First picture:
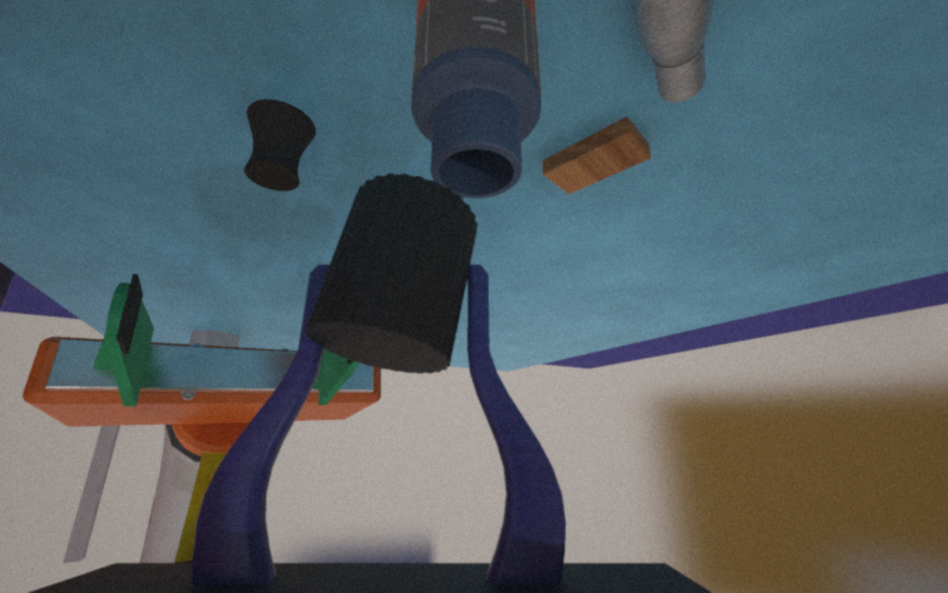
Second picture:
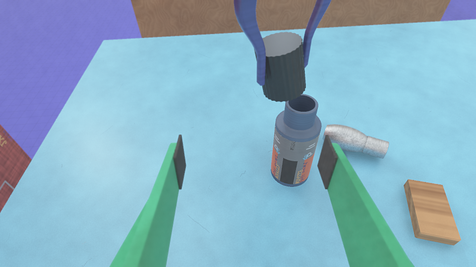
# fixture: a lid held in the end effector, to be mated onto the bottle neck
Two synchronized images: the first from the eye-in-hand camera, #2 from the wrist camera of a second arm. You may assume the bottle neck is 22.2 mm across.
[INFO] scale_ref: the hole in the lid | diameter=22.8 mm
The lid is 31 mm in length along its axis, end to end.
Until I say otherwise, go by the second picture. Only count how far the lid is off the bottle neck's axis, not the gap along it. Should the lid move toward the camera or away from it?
away
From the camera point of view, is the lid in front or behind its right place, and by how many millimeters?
In front, 6 mm
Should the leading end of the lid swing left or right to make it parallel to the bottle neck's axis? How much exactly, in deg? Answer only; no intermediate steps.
Left, 12°
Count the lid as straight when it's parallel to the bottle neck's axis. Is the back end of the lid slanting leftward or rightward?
It slants leftward.
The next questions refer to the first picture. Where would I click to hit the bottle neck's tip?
(476, 174)
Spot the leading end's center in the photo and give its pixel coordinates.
(417, 217)
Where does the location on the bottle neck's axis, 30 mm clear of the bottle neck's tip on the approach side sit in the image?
(476, 290)
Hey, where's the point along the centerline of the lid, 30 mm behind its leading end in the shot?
(380, 346)
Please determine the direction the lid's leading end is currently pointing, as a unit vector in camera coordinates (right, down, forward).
[0.17, -0.89, 0.43]
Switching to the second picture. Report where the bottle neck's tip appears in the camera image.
(301, 103)
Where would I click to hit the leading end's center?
(284, 88)
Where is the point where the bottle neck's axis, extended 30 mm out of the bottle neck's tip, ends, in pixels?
(308, 64)
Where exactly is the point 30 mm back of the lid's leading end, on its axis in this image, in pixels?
(277, 45)
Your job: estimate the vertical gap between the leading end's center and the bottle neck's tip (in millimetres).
15 mm
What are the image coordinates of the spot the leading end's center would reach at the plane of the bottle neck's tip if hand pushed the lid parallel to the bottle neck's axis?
(282, 106)
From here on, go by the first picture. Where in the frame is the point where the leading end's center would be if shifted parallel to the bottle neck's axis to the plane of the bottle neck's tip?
(419, 161)
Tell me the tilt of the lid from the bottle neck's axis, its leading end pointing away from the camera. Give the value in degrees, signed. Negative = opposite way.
7
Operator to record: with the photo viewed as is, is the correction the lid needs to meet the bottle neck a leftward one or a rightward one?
Rightward
